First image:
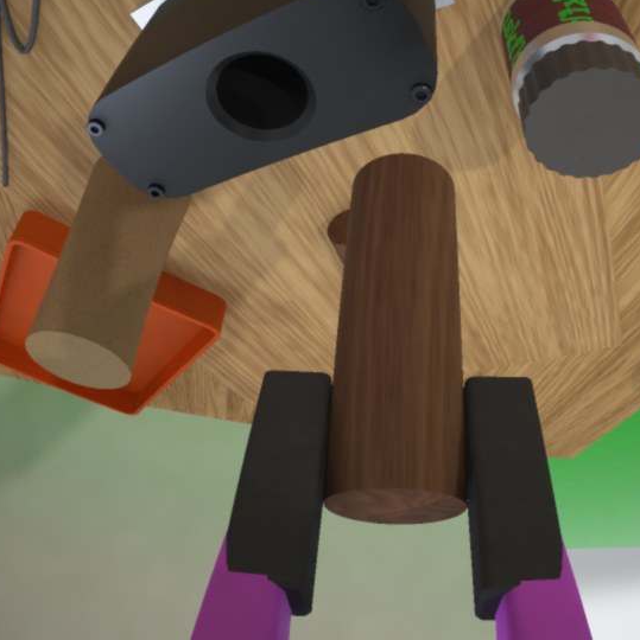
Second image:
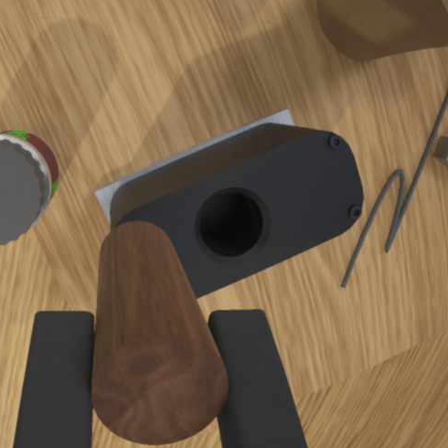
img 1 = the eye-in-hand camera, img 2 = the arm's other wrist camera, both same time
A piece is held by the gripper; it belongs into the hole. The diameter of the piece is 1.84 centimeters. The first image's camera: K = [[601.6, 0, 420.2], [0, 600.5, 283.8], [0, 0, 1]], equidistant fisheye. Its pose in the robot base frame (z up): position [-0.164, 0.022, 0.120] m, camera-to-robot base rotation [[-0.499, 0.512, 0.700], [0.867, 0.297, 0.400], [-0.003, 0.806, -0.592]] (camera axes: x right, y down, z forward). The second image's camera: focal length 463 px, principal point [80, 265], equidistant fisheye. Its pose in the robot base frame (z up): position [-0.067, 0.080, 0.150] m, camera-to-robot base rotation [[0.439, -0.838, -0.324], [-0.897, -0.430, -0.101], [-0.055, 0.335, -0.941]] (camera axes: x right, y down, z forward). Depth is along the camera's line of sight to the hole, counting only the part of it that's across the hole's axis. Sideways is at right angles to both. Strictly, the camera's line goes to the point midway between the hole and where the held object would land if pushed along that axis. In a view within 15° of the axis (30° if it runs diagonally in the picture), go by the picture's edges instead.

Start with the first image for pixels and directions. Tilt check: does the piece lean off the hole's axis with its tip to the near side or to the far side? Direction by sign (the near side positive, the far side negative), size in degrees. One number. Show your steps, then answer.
If it were straight, the piece would be seen about 45° from end-on
It's seen about 45° from end-on
Its rear end leans 45 - 45 = 0°
Final answer: 0
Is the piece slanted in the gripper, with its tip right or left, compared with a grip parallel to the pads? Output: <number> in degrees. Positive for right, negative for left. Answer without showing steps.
0
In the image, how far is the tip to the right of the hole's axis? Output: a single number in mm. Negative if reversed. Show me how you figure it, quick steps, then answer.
Tip at [403, 191], hole at [259, 98]
Gap along the axis ≈ 28.3 mm
Pushed straight in, it lands at [406, 98]
Its miss has a component of 144.7 px right
Scale that way ≈ 4.67 px/mm
Offset = 144.7 / 4.67 = 31.0 mm
Final answer: 31.0
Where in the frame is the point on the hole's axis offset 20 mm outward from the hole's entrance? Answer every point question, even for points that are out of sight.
[240, 160]
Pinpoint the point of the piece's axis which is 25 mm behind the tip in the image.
[400, 307]
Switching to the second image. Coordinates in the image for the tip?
[136, 257]
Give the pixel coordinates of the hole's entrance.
[233, 226]
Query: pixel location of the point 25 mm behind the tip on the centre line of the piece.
[144, 299]
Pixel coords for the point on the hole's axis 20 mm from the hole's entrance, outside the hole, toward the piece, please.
[252, 246]
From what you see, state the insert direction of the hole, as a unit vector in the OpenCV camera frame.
[0.05, -0.33, 0.94]
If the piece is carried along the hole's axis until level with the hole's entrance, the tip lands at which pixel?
[131, 227]
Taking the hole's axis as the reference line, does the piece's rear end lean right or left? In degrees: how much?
0°
